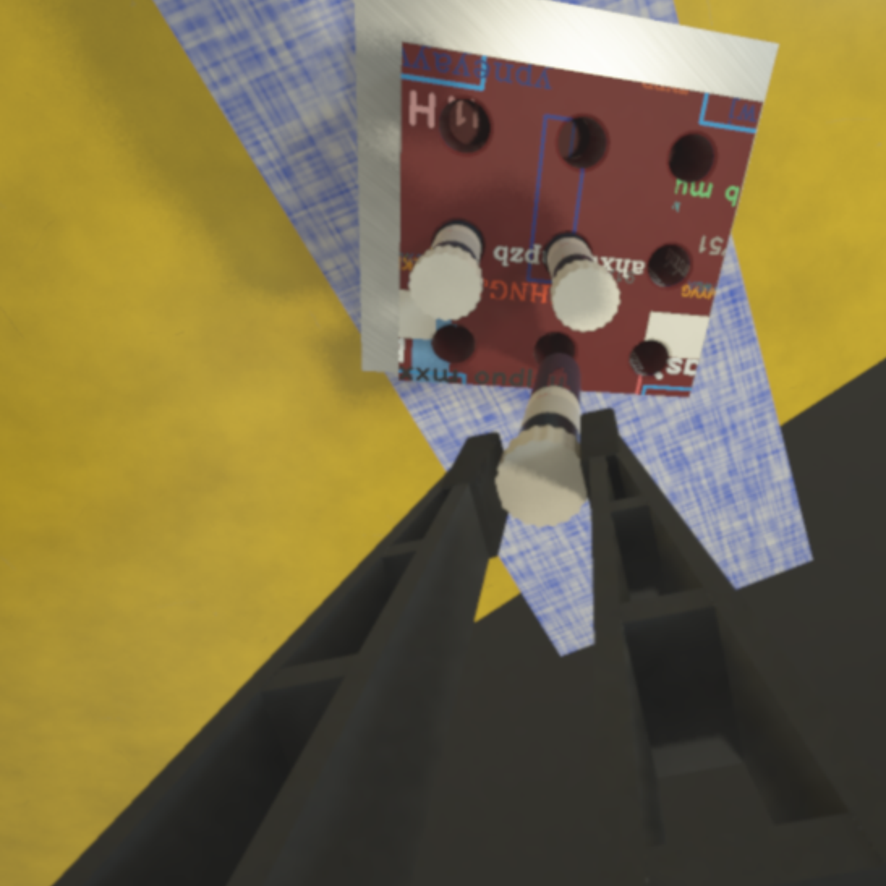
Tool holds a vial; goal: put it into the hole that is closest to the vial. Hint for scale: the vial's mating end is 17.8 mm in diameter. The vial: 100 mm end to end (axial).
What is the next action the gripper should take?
Tilt the vial's tail end 5° right and 14° away from the camera, pivoting on its tip. Shift the vial 0.5 mm away from the camera. Then push it straight in.
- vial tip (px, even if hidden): x=559, y=373
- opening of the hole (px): x=554, y=352
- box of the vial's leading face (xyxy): [539, 354, 578, 391]
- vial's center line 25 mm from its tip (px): x=556, y=390
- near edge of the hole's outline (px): x=550, y=333
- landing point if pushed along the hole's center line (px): x=554, y=351
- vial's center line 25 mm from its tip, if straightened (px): x=565, y=403
